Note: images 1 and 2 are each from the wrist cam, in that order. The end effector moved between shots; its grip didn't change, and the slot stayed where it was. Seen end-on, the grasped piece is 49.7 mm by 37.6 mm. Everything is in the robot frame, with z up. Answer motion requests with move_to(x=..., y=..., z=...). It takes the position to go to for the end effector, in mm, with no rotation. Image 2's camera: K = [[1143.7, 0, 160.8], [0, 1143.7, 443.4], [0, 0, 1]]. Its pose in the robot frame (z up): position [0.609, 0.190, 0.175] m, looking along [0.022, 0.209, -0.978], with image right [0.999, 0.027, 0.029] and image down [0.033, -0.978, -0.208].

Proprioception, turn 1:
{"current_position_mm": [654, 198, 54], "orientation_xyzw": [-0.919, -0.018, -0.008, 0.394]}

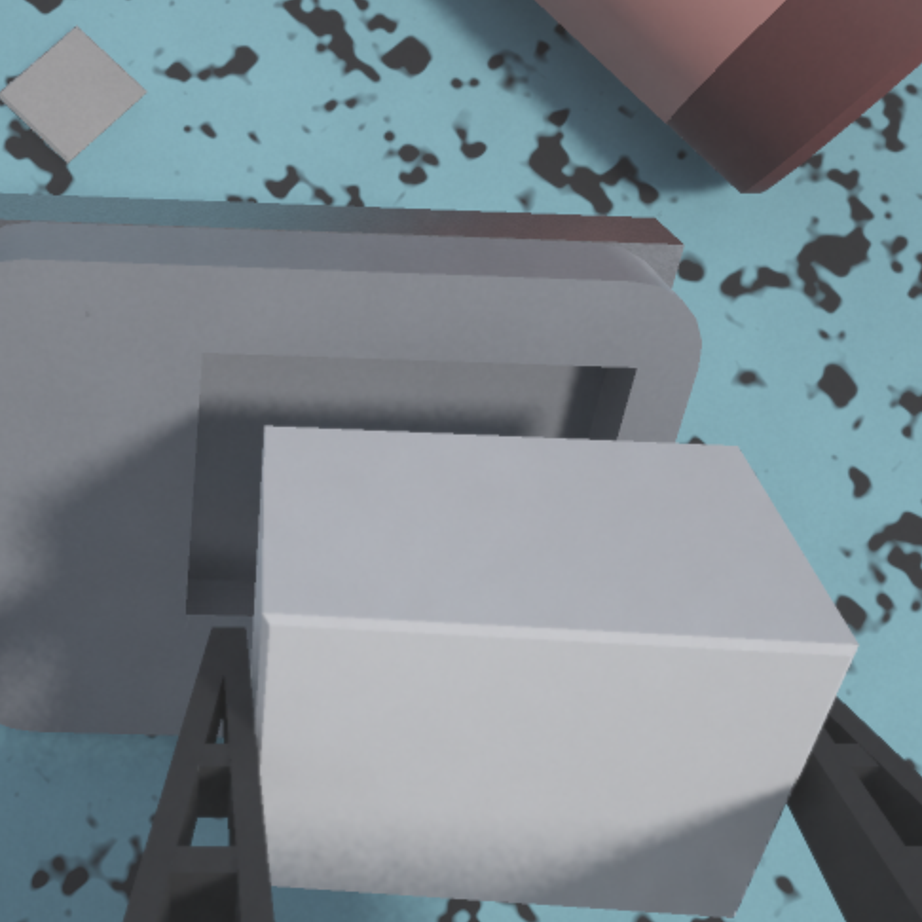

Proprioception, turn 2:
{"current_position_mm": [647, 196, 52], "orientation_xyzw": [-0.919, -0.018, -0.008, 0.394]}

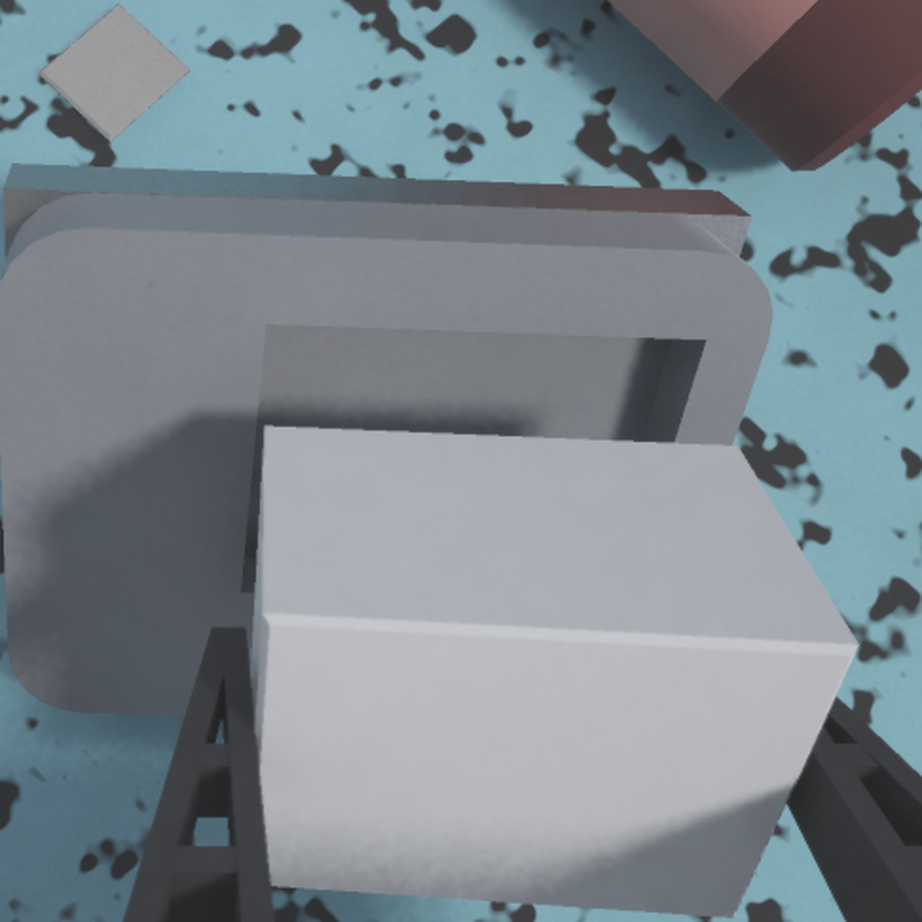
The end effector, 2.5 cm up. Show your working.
Now at [647, 196, 52]
Move by [0, 0, 25]
x: 647 + 0 = 647
y: 196 + 0 = 196
z: 52 + 25 = 77
So: move_to(x=647, y=196, z=77)
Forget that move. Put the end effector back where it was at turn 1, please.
move_to(x=654, y=198, z=54)
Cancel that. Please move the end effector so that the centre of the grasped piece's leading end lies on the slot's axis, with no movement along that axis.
move_to(x=647, y=200, z=56)
